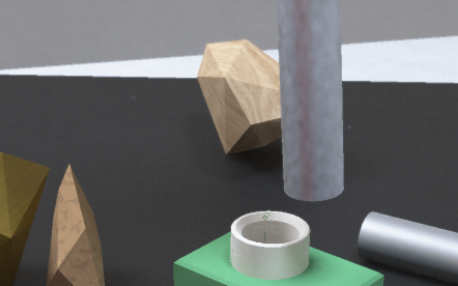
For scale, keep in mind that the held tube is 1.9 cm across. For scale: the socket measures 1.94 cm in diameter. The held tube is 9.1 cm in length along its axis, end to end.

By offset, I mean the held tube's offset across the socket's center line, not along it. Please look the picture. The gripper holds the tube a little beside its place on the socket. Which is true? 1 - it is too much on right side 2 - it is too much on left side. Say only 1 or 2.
1
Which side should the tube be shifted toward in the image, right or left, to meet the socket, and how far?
Left, 13.6 mm
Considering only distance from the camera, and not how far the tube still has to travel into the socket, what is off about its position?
It is too close to the camera
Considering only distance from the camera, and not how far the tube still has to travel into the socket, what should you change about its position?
Move it farther from the camera
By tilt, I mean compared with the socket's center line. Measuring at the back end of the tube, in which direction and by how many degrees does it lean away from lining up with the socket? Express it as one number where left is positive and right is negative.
+4°
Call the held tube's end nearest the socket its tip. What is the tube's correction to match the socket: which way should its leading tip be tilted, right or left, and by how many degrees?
Left, 4 degrees
